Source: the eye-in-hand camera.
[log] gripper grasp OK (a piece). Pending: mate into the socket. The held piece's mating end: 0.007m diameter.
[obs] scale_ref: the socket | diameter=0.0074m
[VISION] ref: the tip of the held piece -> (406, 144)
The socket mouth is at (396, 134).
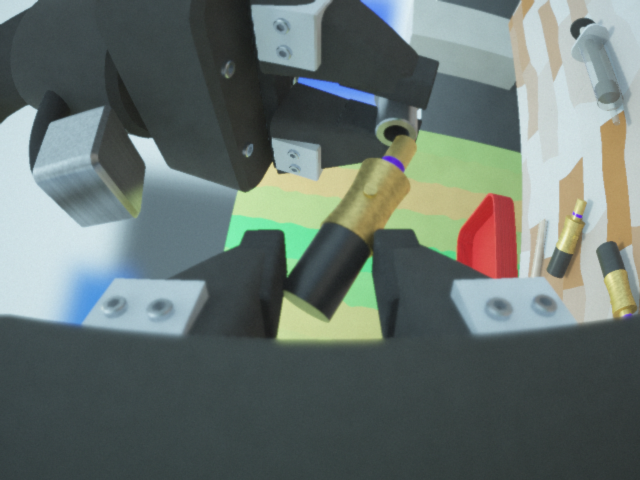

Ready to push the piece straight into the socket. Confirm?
No. Swing the piece's back end 22° to the right, pivoting on its tip. Move the piece 0.0030 m to the left and 0.0020 m toward the viewer. Then slide it straight in.

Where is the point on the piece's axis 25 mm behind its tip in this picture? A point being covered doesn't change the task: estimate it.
(364, 210)

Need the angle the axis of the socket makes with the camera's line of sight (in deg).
46°

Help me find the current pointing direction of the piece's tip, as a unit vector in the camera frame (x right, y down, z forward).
[0.53, -0.79, 0.32]

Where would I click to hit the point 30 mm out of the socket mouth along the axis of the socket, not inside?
(389, 227)

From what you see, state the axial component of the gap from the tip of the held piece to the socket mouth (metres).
0.0016 m

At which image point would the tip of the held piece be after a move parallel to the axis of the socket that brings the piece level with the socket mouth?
(406, 139)

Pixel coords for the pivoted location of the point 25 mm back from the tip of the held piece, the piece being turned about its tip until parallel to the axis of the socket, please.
(402, 220)

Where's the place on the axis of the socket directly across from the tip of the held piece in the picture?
(396, 138)
